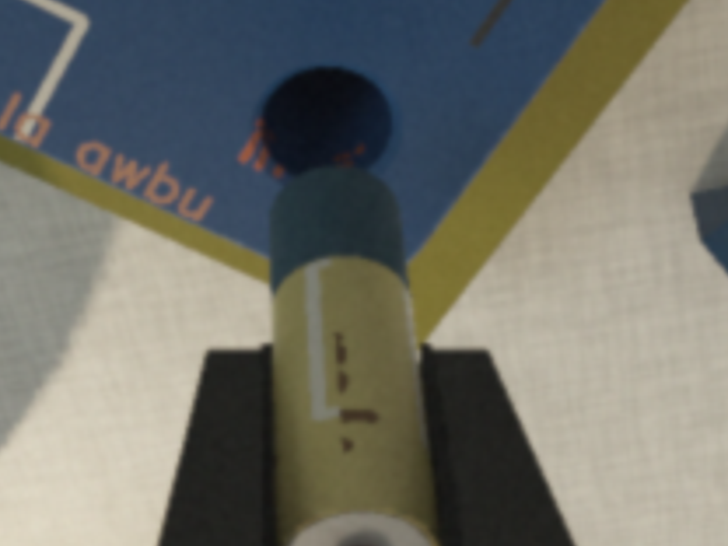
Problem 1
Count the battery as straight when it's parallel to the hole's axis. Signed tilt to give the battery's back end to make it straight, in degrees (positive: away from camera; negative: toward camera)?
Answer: -4°
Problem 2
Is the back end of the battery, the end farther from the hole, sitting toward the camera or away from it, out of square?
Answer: Away from it
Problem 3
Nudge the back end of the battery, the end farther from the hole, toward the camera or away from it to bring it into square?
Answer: Toward the camera
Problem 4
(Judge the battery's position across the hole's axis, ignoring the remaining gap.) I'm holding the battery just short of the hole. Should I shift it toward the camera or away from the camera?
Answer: I should shift it away from the camera.
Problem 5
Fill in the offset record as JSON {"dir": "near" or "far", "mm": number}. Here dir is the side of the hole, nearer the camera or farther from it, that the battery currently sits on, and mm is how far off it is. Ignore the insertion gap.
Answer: {"dir": "near", "mm": 0.9}
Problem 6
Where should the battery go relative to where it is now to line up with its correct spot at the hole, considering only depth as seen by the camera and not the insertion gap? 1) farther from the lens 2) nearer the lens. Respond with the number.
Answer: 1
